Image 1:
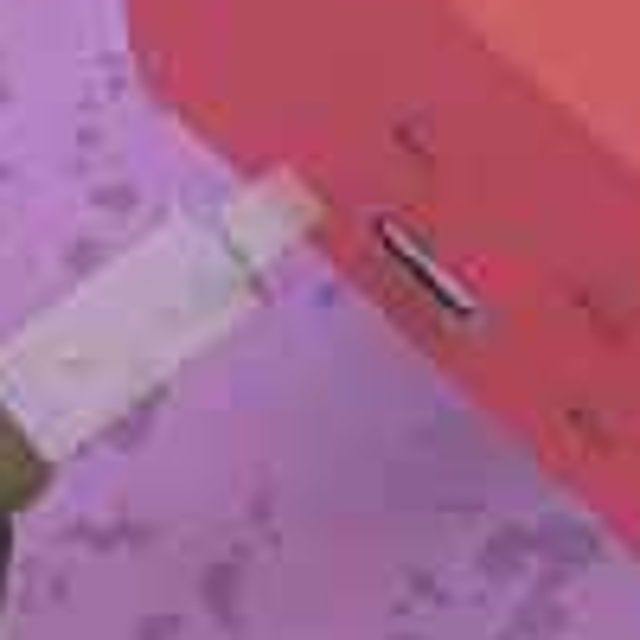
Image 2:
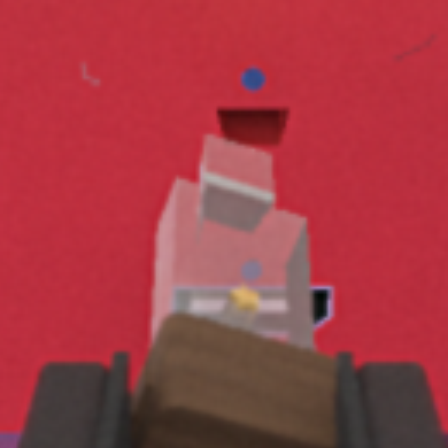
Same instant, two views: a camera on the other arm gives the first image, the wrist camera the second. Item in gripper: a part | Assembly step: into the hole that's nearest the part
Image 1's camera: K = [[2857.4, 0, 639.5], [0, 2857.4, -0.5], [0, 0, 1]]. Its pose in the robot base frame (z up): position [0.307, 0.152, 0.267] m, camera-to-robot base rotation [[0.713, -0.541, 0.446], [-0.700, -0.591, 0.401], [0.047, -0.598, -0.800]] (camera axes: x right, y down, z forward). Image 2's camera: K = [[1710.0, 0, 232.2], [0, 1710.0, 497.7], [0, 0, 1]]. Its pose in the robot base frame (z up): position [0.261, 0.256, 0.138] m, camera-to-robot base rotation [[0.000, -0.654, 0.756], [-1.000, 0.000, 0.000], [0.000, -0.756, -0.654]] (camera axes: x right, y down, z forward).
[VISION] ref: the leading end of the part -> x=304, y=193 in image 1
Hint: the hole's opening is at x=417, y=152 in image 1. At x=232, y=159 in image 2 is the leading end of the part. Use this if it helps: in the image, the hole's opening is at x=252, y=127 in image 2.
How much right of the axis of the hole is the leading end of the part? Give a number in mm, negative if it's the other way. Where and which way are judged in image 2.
-1.7
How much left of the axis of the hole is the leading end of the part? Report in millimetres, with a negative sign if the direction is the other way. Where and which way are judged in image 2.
1.7
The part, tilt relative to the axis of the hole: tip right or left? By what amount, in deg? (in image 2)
0°
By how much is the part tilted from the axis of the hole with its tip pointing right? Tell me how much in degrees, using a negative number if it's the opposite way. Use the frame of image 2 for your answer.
0
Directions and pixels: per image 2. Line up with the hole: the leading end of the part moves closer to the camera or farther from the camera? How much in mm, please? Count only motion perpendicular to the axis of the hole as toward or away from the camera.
farther, 3.0 mm
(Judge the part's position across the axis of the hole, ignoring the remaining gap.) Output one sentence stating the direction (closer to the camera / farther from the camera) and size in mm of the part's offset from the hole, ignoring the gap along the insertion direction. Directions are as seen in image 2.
The part is 3.0 mm closer to the camera.
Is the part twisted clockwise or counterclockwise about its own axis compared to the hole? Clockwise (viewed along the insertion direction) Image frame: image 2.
clockwise
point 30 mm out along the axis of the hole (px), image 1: x=136, y=365
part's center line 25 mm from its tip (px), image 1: x=59, y=376
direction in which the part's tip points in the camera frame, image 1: [0.71, -0.54, 0.45]
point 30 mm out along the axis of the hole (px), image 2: x=256, y=327
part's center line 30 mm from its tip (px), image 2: x=232, y=384
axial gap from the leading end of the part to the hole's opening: 10.8 mm
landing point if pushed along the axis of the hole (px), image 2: x=232, y=95
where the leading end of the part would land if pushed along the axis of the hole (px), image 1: x=403, y=119
